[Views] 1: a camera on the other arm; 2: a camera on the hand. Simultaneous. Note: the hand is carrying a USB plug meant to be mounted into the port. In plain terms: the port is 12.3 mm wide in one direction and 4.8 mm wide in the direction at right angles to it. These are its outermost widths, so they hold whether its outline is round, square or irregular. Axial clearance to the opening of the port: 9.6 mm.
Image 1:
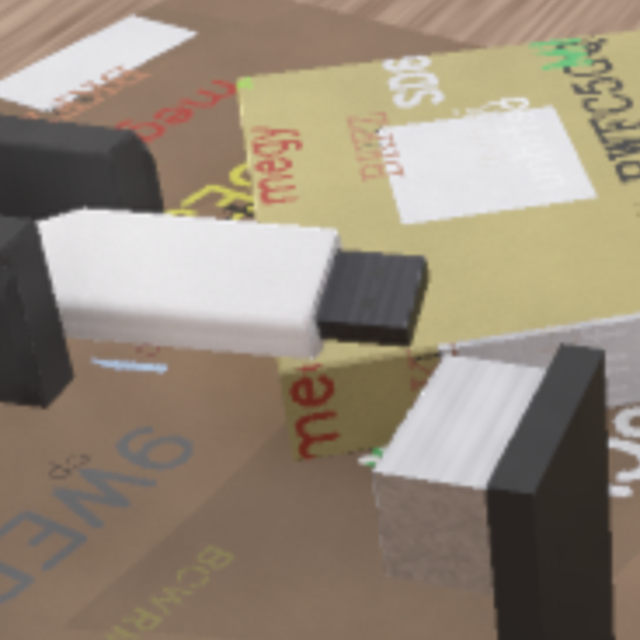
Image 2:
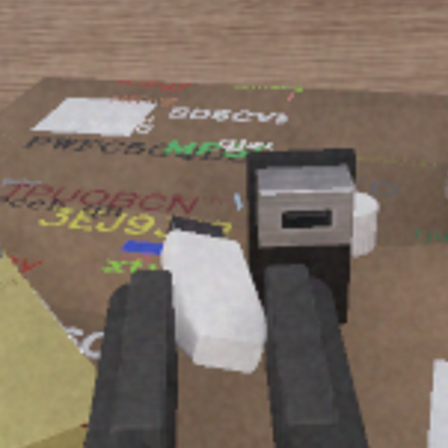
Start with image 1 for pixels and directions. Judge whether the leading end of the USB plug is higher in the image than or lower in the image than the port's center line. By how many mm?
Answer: 19 mm higher
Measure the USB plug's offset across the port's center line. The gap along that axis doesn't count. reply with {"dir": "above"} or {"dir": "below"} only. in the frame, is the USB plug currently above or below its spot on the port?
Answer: {"dir": "above"}
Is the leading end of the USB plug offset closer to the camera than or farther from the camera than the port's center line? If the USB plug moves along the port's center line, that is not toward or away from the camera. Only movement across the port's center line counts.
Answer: Farther
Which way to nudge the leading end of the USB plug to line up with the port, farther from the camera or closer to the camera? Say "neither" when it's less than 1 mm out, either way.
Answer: Closer
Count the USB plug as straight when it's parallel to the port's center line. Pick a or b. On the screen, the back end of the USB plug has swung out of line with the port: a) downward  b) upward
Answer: a
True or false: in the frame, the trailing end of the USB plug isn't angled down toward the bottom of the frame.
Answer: False
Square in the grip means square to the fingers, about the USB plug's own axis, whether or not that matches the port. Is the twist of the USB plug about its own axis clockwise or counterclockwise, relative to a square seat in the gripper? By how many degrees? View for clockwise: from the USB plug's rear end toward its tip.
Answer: 17.8° clockwise
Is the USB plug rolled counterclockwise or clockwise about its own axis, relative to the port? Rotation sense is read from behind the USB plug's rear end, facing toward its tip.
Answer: Clockwise
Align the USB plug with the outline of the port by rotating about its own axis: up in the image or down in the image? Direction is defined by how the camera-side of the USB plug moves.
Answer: Up
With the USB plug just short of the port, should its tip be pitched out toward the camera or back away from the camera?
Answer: Out toward the camera
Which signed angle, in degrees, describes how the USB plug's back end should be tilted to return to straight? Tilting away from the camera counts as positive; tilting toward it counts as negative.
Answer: +6.5°
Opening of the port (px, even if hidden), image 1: [414, 462]
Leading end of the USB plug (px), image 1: [418, 301]
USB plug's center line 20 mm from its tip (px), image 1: [268, 288]
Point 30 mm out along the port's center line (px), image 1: [179, 426]
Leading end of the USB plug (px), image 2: [194, 228]
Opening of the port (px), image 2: [306, 219]
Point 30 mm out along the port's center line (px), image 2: [321, 283]
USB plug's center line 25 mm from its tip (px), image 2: [208, 280]
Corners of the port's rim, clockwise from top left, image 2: [281, 211], [332, 209], [331, 226], [281, 228]
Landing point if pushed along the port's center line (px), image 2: [194, 210]
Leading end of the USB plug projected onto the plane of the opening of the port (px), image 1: [489, 311]
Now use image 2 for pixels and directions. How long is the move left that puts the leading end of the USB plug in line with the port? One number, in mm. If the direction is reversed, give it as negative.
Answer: -27
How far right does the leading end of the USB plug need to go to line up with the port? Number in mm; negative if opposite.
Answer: 27
